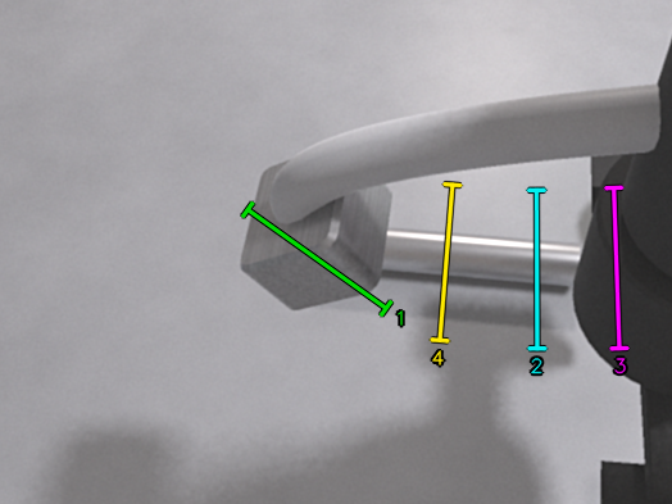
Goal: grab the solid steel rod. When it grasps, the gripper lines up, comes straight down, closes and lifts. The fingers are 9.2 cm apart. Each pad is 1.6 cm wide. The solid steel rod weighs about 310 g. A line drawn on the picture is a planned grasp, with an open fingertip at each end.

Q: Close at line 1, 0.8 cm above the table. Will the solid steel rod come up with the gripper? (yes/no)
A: no
